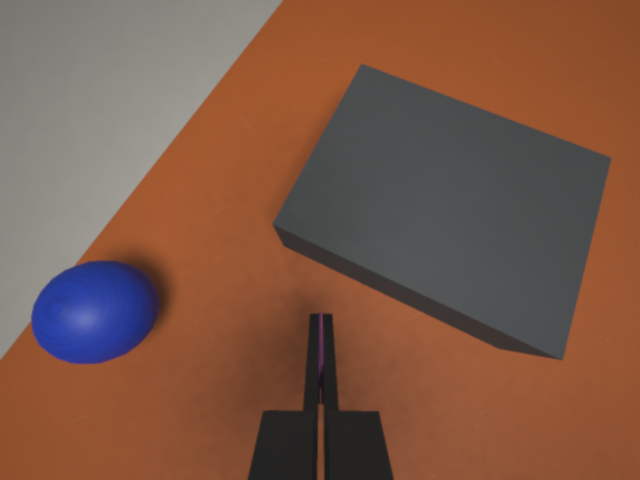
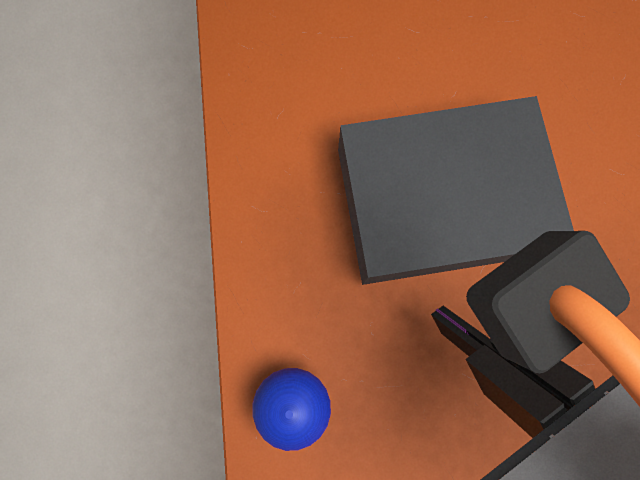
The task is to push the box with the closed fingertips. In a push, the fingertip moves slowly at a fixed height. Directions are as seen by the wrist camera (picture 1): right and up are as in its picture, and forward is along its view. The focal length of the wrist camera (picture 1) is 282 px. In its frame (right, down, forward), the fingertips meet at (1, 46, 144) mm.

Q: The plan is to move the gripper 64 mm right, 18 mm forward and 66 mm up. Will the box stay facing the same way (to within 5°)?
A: Yes
